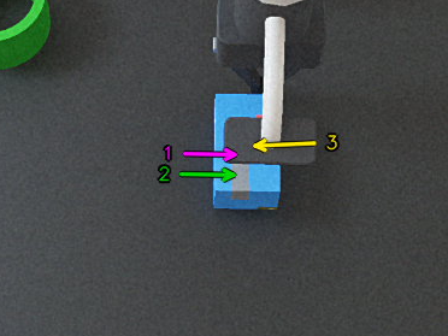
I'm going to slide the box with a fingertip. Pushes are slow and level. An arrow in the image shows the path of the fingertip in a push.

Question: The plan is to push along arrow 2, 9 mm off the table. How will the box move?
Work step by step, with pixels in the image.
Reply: The push goes from (181, 174) to (233, 175).
In the image, it goes mostly right.
The center of mass is at (246, 151). Projected to the push's height, it's at (245, 156).
The push's line passes below the center of mass.
Pushing right, below the center of mass, turns it counterclockwise.
Answer: It slides, and turns counterclockwise by about 25° (seen from above).
